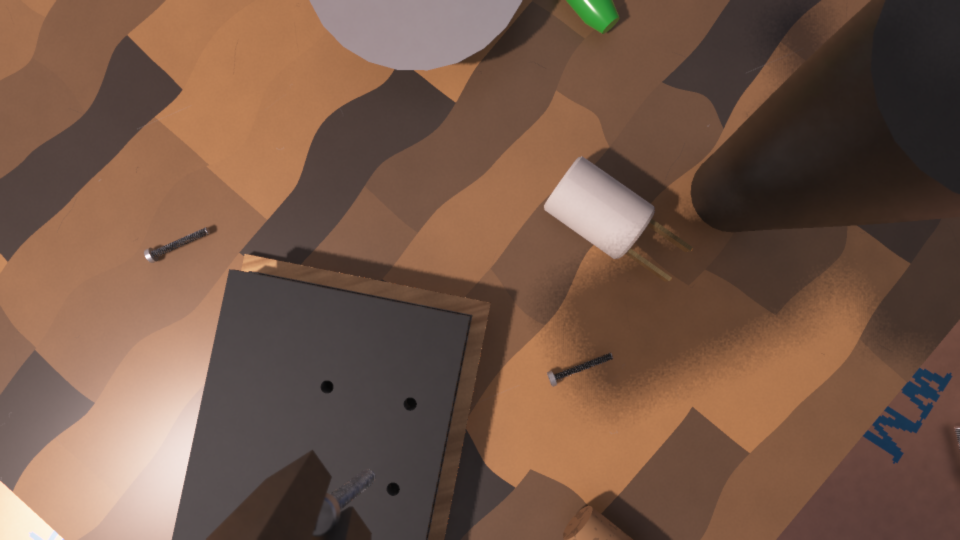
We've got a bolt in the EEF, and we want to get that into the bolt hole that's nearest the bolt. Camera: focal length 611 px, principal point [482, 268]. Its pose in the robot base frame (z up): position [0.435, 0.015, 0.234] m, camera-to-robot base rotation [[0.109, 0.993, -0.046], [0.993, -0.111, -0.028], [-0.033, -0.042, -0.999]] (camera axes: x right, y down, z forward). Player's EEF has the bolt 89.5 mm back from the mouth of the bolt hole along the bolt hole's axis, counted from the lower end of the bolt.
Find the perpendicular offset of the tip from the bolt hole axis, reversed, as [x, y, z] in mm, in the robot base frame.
[2.2, -6.1, 0.0]
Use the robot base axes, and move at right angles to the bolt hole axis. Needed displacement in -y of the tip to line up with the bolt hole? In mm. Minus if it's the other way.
6
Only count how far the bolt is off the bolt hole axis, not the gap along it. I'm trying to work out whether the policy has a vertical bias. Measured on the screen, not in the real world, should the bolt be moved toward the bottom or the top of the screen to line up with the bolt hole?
Bottom
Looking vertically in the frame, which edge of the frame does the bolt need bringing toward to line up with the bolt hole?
The bottom edge
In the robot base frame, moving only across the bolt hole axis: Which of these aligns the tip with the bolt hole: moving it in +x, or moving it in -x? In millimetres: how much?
+x, 2 mm
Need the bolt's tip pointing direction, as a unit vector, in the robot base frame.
[0.08, 0.08, -0.99]
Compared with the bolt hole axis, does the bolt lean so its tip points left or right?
right
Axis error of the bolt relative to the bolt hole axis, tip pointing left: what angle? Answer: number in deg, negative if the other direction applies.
-4.9
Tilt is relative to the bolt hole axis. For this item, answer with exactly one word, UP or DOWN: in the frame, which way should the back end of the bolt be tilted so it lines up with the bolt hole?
DOWN
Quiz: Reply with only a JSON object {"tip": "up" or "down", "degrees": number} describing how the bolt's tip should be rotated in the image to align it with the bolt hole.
{"tip": "up", "degrees": 3.9}
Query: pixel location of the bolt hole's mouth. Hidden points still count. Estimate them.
[410, 404]
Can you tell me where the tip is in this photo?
[367, 477]
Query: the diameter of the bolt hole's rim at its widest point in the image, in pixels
13 px
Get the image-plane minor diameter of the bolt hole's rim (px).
13 px
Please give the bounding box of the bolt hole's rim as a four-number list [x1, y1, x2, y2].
[403, 397, 416, 410]
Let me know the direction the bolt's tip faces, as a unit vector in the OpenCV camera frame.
[0.12, 0.11, 0.99]
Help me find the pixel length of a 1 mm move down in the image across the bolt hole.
3.1
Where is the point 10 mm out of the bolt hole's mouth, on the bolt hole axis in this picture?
[405, 409]
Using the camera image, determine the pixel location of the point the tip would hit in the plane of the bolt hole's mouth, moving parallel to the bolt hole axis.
[428, 395]
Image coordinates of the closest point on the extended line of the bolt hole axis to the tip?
[335, 492]
